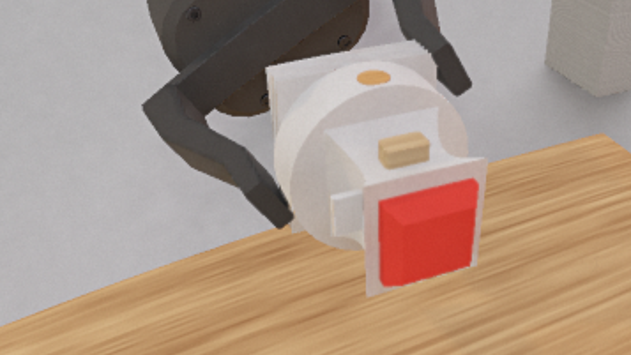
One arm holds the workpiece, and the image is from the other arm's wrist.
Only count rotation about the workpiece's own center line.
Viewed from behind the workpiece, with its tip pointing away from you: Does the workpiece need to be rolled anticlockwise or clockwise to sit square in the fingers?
Clockwise
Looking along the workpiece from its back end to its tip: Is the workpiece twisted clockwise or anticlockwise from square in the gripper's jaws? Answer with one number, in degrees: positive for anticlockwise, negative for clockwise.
29
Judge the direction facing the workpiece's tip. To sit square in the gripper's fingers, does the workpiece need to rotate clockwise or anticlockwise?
Anticlockwise
